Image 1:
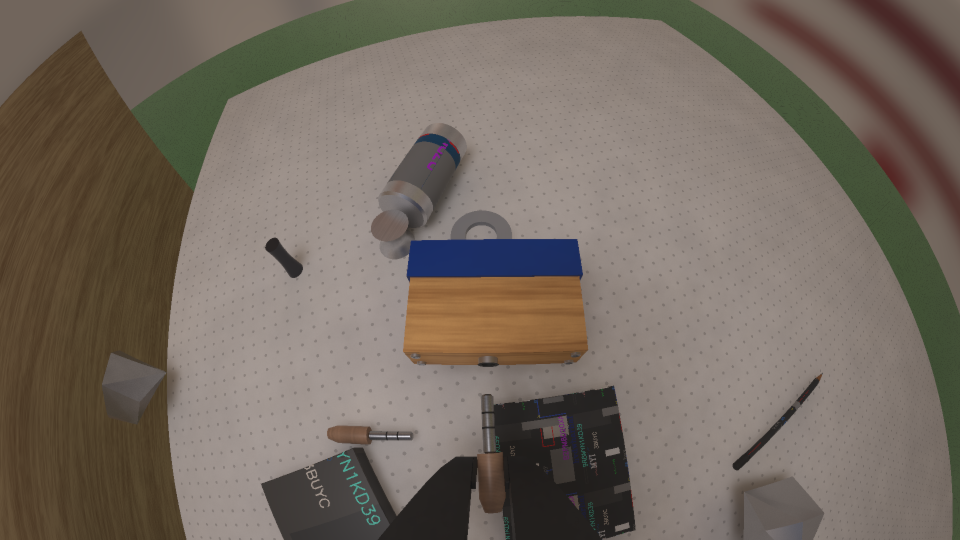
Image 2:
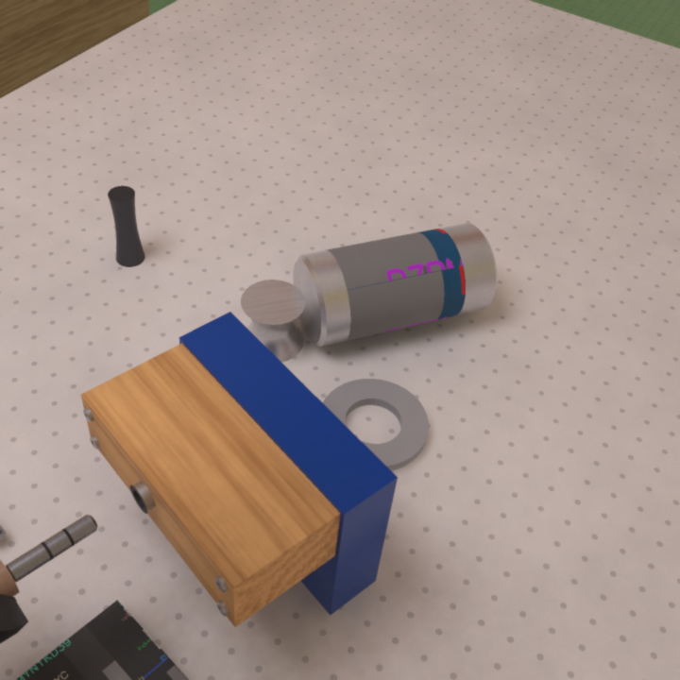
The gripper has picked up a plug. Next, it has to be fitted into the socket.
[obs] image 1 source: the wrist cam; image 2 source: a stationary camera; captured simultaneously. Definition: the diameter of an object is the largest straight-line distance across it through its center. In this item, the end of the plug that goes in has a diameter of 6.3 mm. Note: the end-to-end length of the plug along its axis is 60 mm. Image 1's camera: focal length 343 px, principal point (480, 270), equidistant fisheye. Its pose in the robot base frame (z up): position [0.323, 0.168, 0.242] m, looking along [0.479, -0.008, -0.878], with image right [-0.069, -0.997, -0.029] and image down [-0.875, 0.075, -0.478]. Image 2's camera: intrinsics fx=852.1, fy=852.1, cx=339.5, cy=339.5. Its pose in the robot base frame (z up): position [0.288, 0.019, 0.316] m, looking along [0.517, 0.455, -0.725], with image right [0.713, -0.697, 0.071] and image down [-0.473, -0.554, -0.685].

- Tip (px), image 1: (486, 394)
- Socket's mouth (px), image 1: (488, 364)
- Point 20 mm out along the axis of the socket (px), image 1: (488, 402)
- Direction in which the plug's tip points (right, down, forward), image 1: [-0.05, -0.87, 0.50]
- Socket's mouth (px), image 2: (138, 499)
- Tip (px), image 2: (93, 521)
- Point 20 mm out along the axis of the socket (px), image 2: (84, 531)
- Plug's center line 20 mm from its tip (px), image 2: (38, 556)
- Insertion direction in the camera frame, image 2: [0.76, -0.43, 0.48]
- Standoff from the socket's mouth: 16 mm
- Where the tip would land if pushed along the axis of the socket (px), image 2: (137, 495)
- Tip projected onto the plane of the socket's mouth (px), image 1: (486, 364)

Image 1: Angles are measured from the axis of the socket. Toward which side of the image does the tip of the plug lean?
Left

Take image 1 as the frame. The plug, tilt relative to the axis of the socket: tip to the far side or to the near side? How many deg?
1 degree to the far side

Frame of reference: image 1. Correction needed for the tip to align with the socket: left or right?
Right

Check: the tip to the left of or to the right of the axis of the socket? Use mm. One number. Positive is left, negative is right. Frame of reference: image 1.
1

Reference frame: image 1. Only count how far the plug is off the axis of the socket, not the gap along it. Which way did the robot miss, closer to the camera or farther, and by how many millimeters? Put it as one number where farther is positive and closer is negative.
-1 mm

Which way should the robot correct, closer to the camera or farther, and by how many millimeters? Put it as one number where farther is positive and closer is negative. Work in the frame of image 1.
+1 mm
